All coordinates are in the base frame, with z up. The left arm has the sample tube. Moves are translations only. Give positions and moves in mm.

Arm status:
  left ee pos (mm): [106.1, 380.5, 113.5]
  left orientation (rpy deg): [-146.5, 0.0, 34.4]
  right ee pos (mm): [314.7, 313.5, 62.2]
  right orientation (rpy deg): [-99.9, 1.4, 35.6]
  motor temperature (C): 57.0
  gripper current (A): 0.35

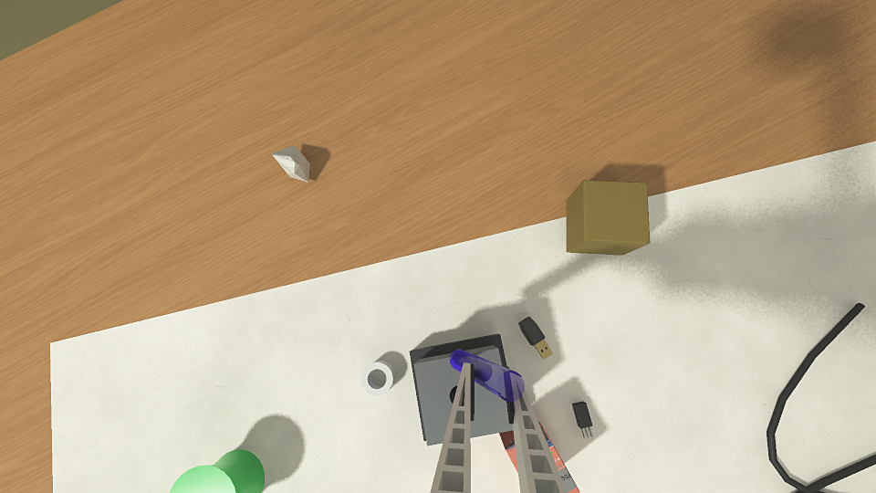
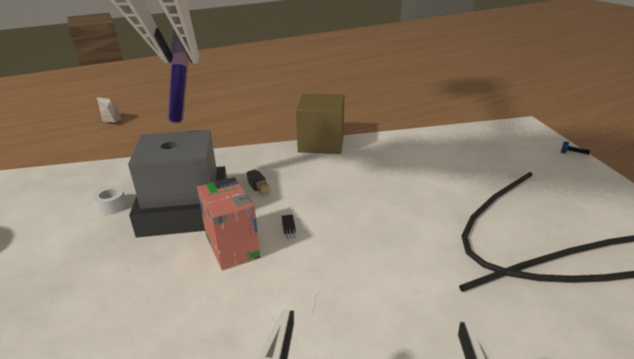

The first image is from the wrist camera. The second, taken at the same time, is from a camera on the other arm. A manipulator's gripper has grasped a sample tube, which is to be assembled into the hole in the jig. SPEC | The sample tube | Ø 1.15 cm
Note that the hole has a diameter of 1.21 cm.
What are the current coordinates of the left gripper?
[106.1, 380.5, 113.5]
